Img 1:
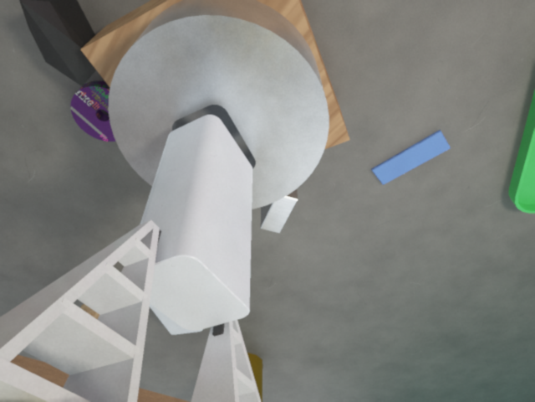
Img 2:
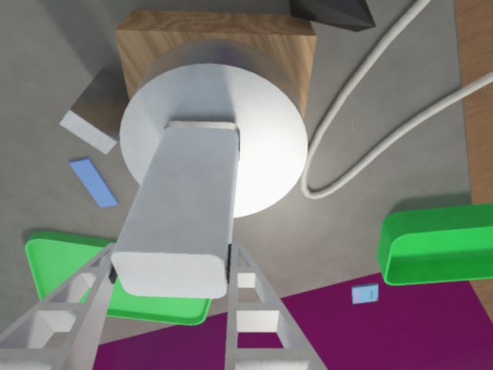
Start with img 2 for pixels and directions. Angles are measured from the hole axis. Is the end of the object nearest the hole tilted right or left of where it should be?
right
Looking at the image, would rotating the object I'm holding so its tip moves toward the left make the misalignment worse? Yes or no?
No
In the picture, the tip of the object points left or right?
right
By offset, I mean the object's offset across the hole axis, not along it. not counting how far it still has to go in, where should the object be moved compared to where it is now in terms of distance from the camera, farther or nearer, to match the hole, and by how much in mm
farther, 1 mm
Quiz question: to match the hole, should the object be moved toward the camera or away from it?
Away from it
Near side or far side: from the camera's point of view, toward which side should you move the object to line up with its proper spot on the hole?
Far side
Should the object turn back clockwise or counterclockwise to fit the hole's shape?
clockwise
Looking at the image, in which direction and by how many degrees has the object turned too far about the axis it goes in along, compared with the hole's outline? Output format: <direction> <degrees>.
counterclockwise 2
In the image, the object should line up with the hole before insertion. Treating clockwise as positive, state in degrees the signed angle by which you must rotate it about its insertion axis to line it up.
+2°
